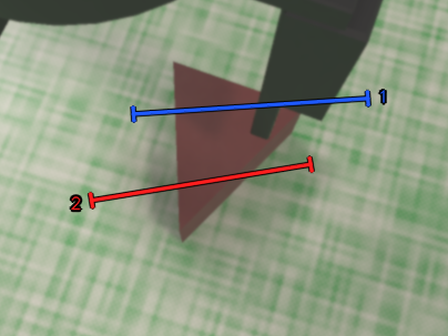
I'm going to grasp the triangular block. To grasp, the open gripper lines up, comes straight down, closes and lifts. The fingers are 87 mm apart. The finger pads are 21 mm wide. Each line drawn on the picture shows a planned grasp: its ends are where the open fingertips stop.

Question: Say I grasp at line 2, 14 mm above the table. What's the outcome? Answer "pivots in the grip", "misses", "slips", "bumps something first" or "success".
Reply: success
